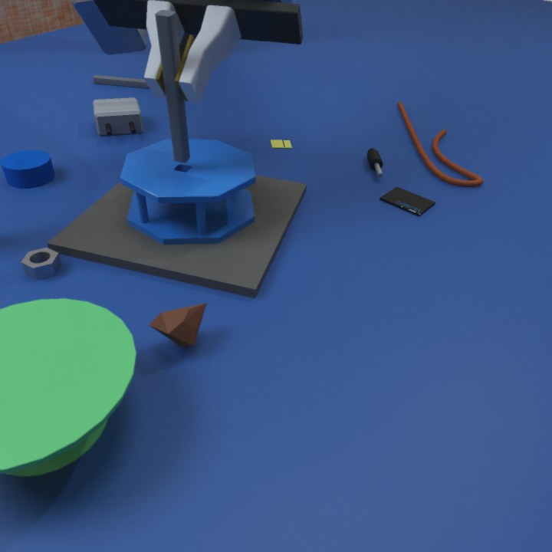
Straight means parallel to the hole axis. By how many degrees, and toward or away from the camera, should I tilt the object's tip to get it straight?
7.0 degrees, toward the camera.
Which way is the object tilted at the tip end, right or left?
Right
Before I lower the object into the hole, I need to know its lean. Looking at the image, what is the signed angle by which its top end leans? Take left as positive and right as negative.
1.8°
